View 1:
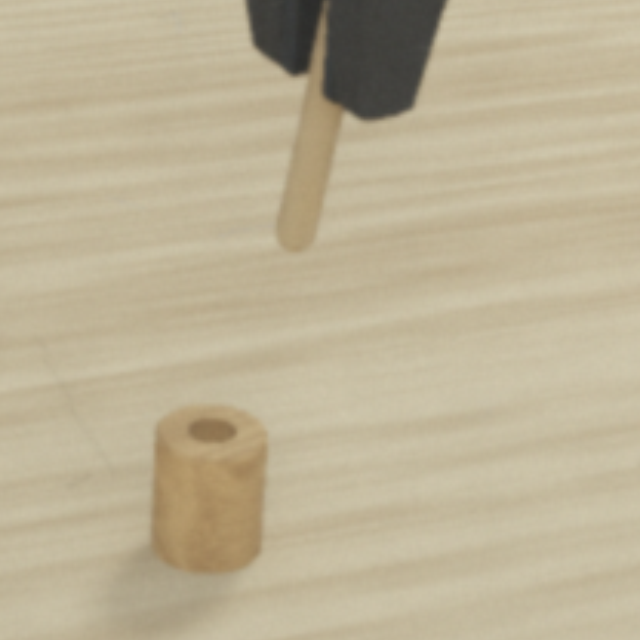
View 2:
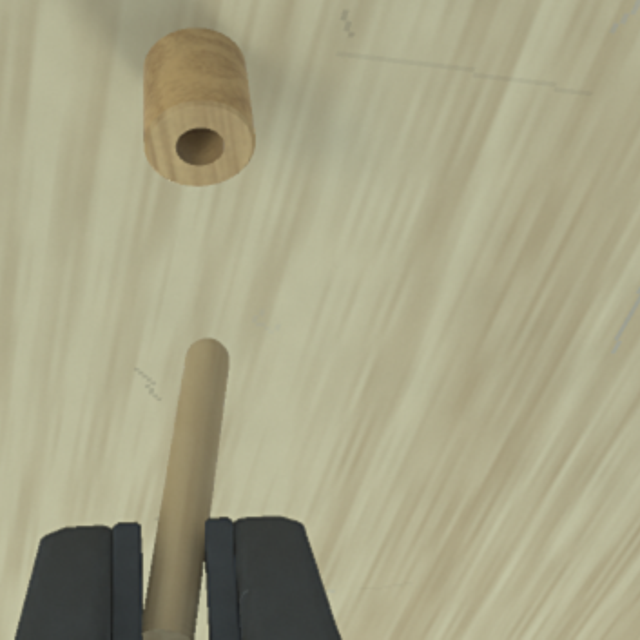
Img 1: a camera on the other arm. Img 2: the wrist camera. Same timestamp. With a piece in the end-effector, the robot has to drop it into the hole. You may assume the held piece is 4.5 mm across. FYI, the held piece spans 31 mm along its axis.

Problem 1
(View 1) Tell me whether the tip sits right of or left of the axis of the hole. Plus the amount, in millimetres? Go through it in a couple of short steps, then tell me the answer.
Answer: Tip at (292, 248), hole at (211, 430)
Gap along the axis ≈ 20.3 mm
Pushed straight in, it lands at (281, 411)
Its miss has a component of 68.7 px right
Scale that way ≈ 9.01 px/mm
Offset = 68.7 / 9.01 = 7.6 mm
Final answer: 7.6 mm right
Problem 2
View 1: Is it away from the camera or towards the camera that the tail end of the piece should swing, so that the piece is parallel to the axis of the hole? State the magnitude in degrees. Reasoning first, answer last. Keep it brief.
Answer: If it were straight, the piece would be seen about 63° from end-on
It's seen about 57° from end-on
Its tail end leans 63 - 57 = 6° towards the camera, so its tip points away from the camera
Final answer: 6° away
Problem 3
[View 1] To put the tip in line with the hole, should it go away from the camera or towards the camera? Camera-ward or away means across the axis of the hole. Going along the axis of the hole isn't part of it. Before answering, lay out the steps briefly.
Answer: View 1: tip at (292, 248), hole at (211, 430)
View 2: tip at (210, 343), hole at (200, 146)
Let g be the gap along the axis, d the offset away from view 1's camera, and s the offset to the right in view 1
s ≈ 7.6 mm
In view 1 it looks 20.1 mm out along the axis: 0.86 g + 0.5 d - 0.01 s = 20.1
In view 2 it looks -0.4 mm across the axis (right is positive): 0.8 d - 0.59 s = -0.4
Solving: g = 20.5 mm, d = 5.1 mm
Final answer: Towards
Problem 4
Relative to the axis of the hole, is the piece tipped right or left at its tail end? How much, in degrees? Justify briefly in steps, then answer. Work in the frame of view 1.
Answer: Tip at (292, 248)
10 mm back along its center line: (309, 171)
If it were straight, that would be at (297, 165)
The difference has a component of 12.0 px right
At about 9.28 px/mm, that's 12.0 / 9.28 = 1.3 mm
Its tail end leans asin(1.3 / 10) = 7° that way, so its tip points left
Final answer: 7° right
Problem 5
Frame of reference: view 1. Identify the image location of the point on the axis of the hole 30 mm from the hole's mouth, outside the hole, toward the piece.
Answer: (224, 184)
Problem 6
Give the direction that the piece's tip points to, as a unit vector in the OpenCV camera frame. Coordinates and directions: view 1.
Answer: [-0.17, 0.87, 0.46]
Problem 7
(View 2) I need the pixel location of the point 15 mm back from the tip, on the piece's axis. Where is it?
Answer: (190, 473)
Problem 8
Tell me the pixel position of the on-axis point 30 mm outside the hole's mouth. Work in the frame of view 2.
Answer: (215, 358)
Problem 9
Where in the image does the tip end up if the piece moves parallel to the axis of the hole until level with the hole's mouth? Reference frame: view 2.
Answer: (200, 207)
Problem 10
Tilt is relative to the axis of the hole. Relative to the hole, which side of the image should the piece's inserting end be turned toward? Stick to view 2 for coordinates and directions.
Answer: Left
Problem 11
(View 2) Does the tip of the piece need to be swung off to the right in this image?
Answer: No.
